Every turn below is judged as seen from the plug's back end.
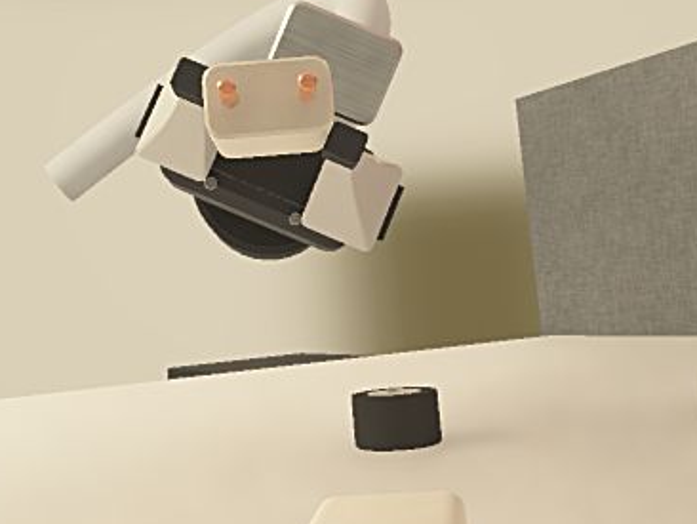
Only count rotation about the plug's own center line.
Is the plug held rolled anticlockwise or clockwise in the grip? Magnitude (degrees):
Clockwise, 27.6°
